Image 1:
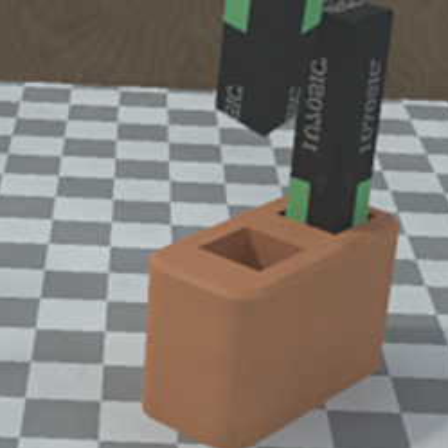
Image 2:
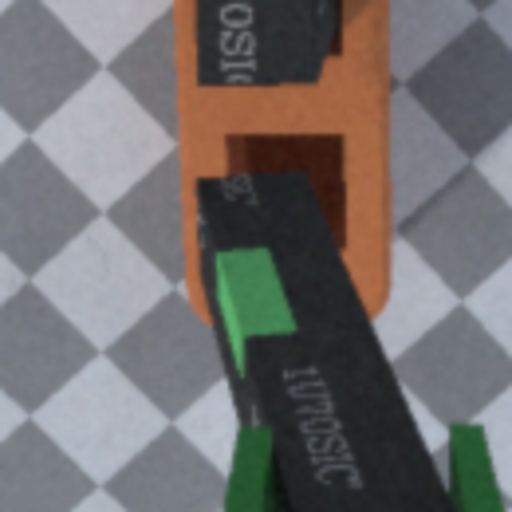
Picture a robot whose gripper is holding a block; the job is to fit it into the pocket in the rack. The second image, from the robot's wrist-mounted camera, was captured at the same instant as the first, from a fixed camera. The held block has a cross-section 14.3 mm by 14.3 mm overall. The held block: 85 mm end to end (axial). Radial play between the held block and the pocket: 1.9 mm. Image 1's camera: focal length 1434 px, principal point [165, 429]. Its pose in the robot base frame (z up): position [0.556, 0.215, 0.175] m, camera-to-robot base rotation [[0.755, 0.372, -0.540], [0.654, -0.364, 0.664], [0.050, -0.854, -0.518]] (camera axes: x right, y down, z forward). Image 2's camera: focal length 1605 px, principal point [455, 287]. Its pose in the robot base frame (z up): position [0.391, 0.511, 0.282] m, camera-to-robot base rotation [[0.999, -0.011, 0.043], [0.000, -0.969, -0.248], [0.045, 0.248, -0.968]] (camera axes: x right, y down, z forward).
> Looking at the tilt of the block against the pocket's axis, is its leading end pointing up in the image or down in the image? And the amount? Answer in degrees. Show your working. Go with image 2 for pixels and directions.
Leading end at [250, 221]
50 mm back along its center line: [318, 416]
If it were straight, that would be at [212, 322]
The difference has a component of 101.5 px down in the image
At about 9.12 px/mm, that's 101.5 / 9.12 = 11.1 mm
Its tail end leans asin(11.1 / 50) = 13° that way, so its leading end points up in the image
Answer: up, 13 degrees

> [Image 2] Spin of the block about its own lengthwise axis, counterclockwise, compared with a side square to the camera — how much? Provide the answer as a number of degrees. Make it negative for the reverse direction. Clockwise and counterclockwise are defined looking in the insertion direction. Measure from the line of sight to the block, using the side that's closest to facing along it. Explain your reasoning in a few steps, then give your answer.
Across its leading end, its midline runs from [201, 225] to [298, 218]
Square to the camera, that would run from [204, 237] to [296, 206]
So it's rolled about 16° clockwise
Answer: -16

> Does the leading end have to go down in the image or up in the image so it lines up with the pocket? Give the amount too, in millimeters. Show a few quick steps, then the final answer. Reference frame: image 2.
Leading end at [250, 221], pocket at [286, 192]
Gap along the axis ≈ 31.4 mm
Pushed straight in, it lands at [266, 178]
Its miss has a component of 13.6 px up in the image
Scale that way ≈ 6.46 px/mm
Offset = 13.6 / 6.46 = 2.1 mm
Answer: down, 2.1 mm

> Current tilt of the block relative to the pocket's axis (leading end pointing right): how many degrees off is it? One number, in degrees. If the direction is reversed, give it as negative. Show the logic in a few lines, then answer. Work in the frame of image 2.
Leading end at [250, 221]
50 mm back along its center line: [318, 416]
If it were straight, that would be at [212, 322]
The difference has a component of 101.3 px right
At about 9.58 px/mm, that's 101.3 / 9.58 = 10.6 mm
Its tail end leans asin(10.6 / 50) = 12° that way, so its leading end points left
Answer: -12

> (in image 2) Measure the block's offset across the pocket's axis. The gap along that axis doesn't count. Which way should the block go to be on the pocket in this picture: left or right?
right
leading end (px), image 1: [259, 111]
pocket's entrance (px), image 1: [252, 248]
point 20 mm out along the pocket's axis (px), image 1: [259, 166]
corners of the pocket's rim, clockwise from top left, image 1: [197, 247], [245, 226], [306, 249], [259, 272]
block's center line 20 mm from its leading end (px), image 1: [270, 33]
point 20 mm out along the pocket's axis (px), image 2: [278, 219]
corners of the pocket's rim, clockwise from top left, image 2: [225, 133], [344, 133], [346, 249], [229, 250]
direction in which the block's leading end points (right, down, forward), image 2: [-0.25, -0.45, 0.86]
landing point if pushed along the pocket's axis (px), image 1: [248, 242]
